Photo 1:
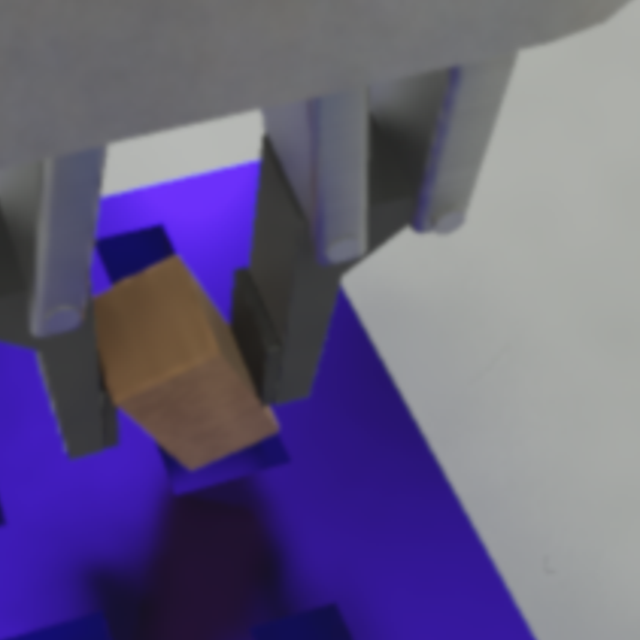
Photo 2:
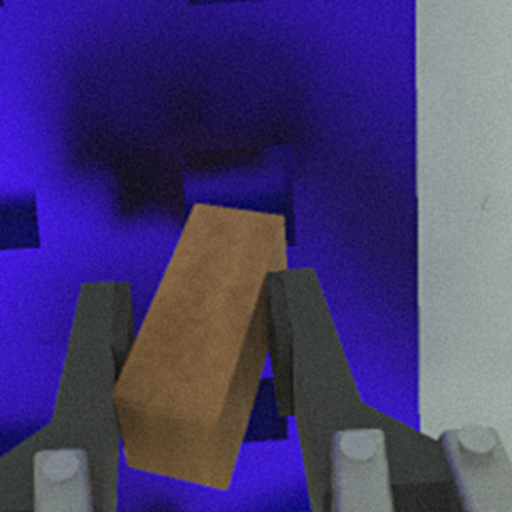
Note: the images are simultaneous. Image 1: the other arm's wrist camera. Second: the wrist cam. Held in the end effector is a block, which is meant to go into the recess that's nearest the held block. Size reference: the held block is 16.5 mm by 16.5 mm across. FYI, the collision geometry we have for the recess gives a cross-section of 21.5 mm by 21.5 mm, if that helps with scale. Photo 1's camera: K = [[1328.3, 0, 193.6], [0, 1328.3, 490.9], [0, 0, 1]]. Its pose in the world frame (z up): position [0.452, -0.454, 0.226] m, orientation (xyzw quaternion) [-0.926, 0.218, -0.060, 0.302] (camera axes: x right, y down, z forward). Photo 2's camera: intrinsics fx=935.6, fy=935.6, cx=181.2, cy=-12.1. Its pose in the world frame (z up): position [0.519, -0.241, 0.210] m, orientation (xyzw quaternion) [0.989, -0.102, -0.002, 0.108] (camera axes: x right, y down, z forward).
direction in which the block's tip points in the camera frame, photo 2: [0.31, -0.50, 0.81]
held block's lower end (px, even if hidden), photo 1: x=218, y=409
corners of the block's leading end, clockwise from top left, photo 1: x=164, y=389, x=242, y=353, x=274, y=429, x=194, y=465

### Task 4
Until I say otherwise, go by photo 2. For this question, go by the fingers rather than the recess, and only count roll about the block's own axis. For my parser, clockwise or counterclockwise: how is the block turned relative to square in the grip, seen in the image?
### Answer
counterclockwise

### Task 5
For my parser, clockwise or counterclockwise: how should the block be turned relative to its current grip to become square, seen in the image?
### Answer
clockwise
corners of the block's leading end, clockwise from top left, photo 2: x=201, y=204, x=280, y=215, x=284, y=275, x=208, y=262
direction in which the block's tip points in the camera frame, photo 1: [0.26, 0.21, 0.94]
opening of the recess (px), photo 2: x=239, y=199
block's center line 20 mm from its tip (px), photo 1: x=188, y=375
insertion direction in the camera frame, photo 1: [0.02, 0.59, 0.81]
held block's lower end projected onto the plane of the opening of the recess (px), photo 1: x=219, y=446
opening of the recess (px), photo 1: x=214, y=432

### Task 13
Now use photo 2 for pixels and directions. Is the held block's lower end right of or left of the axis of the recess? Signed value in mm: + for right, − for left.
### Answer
-0.6

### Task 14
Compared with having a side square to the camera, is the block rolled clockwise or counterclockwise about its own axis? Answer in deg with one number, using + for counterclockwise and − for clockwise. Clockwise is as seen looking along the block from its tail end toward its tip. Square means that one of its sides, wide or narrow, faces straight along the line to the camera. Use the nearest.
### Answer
18.4
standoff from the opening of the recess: 10.4 mm
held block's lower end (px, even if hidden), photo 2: x=243, y=240
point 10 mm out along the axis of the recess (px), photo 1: x=214, y=396

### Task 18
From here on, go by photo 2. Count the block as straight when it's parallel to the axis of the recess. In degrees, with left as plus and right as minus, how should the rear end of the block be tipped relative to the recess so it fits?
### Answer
-22.0°

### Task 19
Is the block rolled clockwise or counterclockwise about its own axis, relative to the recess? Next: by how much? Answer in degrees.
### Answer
0.0 deg
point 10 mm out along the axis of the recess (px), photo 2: x=243, y=222

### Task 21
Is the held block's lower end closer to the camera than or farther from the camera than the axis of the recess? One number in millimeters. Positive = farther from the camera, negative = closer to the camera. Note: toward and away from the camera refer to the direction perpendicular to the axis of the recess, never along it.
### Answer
3.2

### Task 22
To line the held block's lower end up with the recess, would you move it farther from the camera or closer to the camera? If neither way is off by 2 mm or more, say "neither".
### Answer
closer
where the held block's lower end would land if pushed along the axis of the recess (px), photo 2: x=239, y=214

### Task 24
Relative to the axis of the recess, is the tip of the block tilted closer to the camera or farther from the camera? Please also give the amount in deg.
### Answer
15.7 deg closer

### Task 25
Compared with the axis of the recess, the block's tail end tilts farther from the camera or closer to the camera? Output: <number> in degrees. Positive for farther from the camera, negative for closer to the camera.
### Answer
15.7
